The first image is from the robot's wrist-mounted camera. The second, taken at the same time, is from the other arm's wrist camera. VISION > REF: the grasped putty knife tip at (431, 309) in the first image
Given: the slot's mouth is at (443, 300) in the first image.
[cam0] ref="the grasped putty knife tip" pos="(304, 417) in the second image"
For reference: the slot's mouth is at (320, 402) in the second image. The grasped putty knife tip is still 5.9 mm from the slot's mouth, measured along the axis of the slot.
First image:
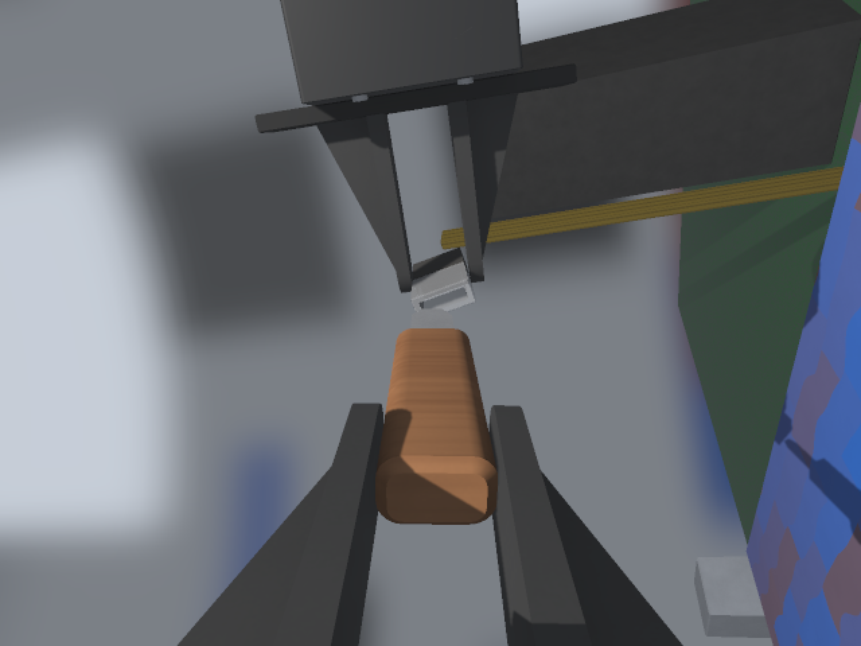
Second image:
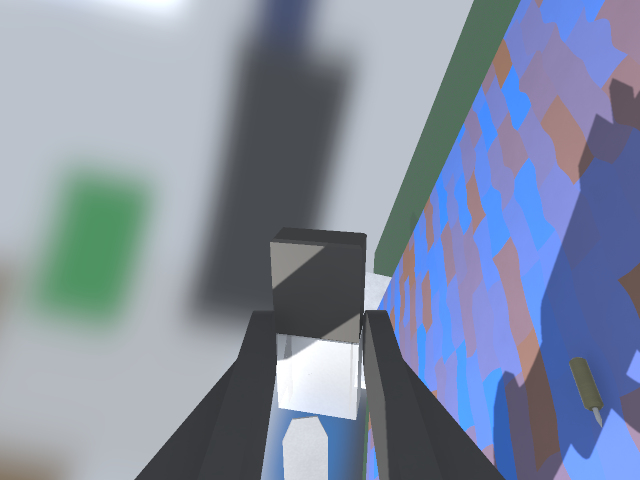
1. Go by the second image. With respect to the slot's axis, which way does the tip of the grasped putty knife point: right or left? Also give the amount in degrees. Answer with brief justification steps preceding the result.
Tip at (304, 417)
20 mm back along its center line: (306, 470)
If it were straight, that would be at (306, 467)
The difference has a component of 0.1 px right
At about 3.27 px/mm, that's 0.1 / 3.27 = 0.0 mm
Its rear end leans asin(0.0 / 20) = 0° that way
=> 0 degrees
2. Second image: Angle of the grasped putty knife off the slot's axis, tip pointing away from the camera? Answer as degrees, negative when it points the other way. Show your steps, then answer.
Tip at (304, 417)
20 mm back along its center line: (306, 470)
If it were straight, that would be at (306, 467)
The difference has a component of 2.5 px towards the camera
At about 2.86 px/mm, that's 2.5 / 2.86 = 0.9 mm
Its rear end leans asin(0.9 / 20) = 3° that way, so its tip points away from the camera
=> +3
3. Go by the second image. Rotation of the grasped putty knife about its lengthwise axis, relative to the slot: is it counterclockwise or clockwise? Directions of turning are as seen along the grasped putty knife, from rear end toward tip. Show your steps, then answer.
Across its tip, its midline runs from (292, 419) to (317, 416)
Matched to the slot, that would run from (292, 415) to (317, 419)
So it's rolled about 21° clockwise
=> clockwise
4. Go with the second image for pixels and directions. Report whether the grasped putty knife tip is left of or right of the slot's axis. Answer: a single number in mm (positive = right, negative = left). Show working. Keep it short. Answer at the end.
Tip at (304, 417), slot at (320, 402)
Gap along the axis ≈ 5.9 mm
Pushed straight in, it lands at (304, 401)
Its miss has a component of 15.6 px left
Scale that way ≈ 3.53 px/mm
Offset = 15.6 / 3.53 = 4.4 mm
=> -4.4
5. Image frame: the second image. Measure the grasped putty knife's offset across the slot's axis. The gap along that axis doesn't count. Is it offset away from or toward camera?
Away
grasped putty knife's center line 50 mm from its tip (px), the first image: (433, 363)
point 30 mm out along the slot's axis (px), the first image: (446, 331)
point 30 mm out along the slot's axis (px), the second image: (320, 479)
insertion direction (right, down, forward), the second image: [0.00, -0.93, -0.37]
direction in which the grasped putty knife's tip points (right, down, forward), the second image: [-0.01, -0.94, -0.33]
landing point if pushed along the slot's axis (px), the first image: (431, 304)
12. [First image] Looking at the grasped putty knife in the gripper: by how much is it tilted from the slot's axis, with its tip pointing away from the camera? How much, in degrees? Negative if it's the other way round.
+3
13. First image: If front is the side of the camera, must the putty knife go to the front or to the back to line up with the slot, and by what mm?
To the front, 1.0 mm.
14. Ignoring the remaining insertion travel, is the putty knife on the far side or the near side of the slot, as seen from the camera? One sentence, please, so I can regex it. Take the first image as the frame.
It is on the far side.
